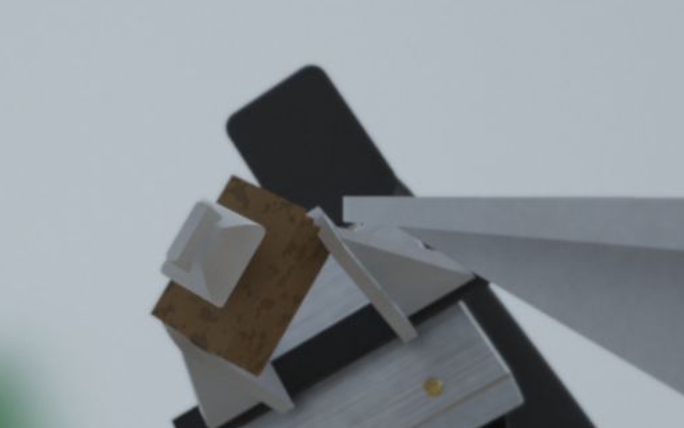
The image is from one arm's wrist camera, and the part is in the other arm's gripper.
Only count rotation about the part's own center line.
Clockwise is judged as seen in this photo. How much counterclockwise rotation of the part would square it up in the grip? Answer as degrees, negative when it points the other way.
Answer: -30
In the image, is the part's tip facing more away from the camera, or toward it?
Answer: Toward
